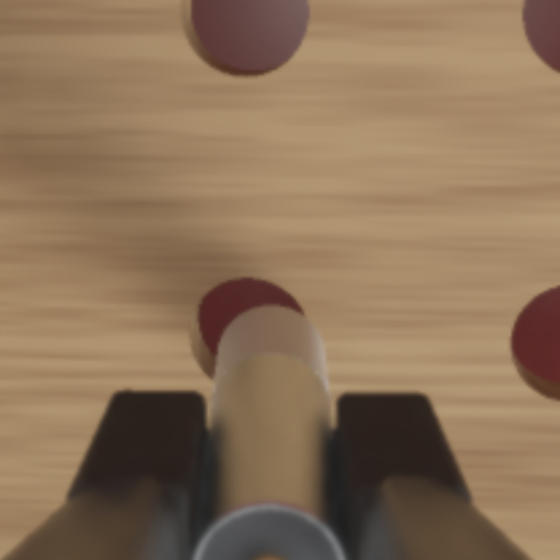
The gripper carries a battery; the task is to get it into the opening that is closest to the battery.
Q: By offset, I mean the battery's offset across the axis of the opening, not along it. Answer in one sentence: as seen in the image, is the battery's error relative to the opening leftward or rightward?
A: Its error is rightward.

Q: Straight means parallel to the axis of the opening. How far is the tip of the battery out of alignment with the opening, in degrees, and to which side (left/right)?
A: 6 degrees, left
